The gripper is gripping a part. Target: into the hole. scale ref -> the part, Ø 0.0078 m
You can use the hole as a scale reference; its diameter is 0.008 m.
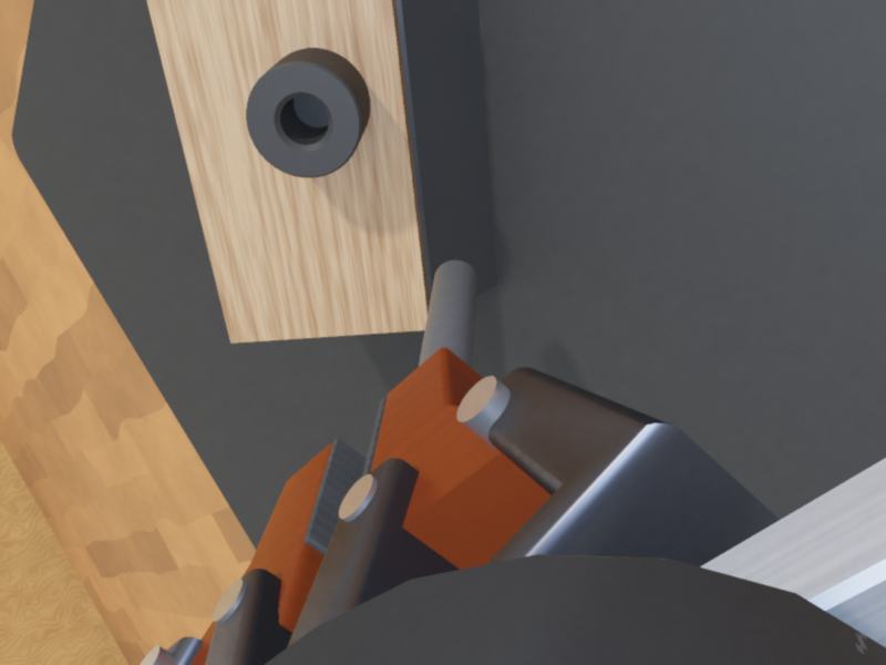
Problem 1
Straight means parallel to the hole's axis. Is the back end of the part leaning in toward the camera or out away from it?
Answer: away
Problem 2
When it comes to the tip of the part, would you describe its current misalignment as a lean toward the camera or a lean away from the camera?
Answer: Toward
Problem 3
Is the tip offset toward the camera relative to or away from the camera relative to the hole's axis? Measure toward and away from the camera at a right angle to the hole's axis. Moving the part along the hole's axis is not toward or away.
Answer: Away
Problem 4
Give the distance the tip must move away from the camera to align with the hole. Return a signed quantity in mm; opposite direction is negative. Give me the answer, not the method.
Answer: -19
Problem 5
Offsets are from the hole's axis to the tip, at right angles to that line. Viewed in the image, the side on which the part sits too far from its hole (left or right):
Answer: Right
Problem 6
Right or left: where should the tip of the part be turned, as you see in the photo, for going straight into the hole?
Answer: left
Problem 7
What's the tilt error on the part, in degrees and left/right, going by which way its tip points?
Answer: 2° right
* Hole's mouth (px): x=303, y=122
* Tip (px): x=456, y=279
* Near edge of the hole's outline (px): x=308, y=98
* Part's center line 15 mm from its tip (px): x=450, y=321
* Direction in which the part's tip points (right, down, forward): [0.07, -0.50, 0.86]
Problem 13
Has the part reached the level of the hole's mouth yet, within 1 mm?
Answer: Yes
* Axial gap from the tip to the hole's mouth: 0 mm
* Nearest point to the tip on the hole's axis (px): x=302, y=122
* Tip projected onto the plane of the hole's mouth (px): x=456, y=279
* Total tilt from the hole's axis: 3 degrees
